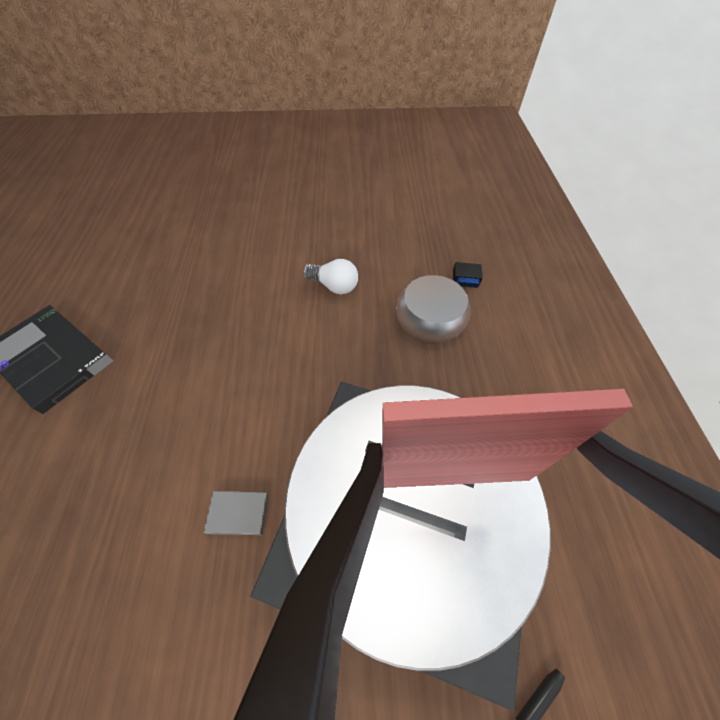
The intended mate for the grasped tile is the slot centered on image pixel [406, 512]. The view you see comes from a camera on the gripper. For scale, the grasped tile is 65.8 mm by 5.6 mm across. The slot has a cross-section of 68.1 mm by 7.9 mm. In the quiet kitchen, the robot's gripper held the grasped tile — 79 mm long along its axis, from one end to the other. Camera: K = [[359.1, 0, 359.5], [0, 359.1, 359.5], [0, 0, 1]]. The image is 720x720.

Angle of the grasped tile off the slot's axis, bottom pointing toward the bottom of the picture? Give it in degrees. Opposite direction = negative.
0.1
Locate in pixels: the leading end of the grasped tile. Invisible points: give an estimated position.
(454, 478)
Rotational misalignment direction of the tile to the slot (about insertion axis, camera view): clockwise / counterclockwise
counterclockwise
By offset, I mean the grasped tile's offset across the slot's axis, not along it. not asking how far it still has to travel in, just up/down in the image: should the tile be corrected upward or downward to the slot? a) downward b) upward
a
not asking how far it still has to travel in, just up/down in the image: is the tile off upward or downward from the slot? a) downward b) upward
b
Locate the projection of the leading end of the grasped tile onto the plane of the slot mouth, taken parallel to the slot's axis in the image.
(434, 501)
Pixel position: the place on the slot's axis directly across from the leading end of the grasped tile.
(419, 491)
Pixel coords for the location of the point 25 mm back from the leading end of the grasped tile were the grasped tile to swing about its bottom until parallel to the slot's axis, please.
(468, 462)
